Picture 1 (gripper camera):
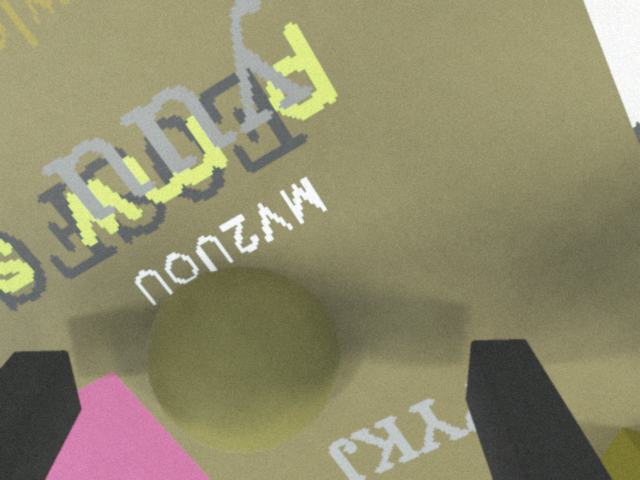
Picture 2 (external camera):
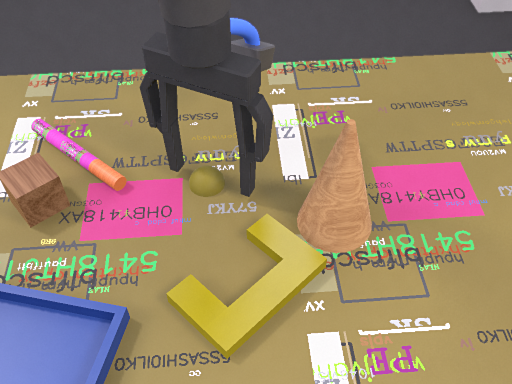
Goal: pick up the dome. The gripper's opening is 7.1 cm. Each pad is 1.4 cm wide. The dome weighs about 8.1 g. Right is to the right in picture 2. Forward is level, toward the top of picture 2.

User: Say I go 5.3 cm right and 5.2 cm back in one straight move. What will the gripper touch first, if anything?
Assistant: The dome
